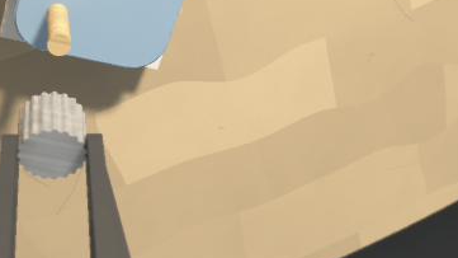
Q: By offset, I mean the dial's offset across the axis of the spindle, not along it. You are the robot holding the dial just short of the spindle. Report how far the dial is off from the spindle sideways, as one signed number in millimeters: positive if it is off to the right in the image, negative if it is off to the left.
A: -3 mm

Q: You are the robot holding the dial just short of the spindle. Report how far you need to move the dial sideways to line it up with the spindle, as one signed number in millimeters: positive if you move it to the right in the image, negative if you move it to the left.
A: +3 mm

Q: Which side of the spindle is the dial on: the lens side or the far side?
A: the far side

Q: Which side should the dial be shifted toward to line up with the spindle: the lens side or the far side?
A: the lens side

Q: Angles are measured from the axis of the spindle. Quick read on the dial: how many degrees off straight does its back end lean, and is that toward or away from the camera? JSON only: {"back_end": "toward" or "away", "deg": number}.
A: {"back_end": "away", "deg": 9}

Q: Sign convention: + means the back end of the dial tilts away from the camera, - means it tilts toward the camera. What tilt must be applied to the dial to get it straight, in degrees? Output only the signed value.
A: -9
